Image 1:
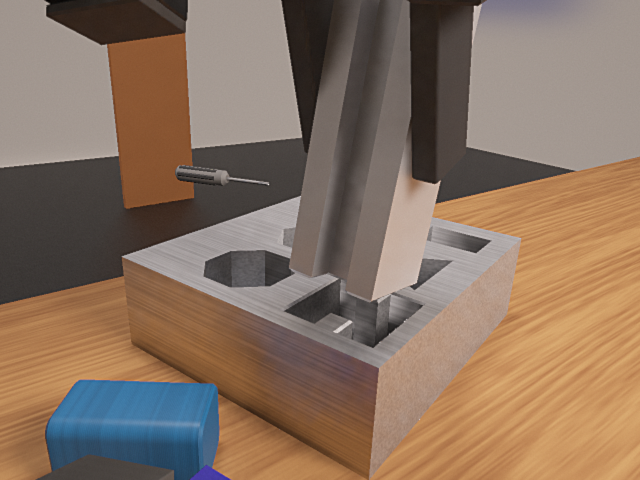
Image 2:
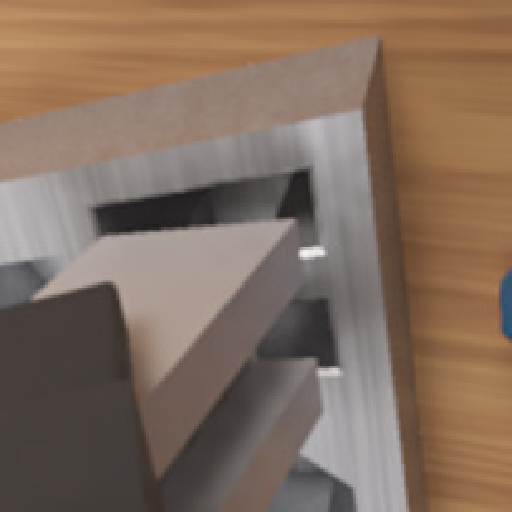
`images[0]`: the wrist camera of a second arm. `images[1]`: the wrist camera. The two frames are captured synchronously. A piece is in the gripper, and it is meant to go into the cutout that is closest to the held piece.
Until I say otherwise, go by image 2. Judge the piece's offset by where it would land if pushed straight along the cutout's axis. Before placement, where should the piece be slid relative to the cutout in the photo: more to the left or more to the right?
It should be slid more to the left.
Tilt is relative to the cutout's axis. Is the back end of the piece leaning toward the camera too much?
No
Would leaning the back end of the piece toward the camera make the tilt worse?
No
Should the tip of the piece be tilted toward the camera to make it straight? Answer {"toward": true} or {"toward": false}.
{"toward": false}
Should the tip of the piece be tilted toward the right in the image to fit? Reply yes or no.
no
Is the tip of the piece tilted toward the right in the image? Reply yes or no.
yes
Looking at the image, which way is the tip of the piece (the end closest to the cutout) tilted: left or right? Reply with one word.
right
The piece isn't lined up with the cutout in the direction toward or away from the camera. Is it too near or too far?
Too near
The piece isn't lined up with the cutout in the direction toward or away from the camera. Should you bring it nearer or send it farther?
Farther
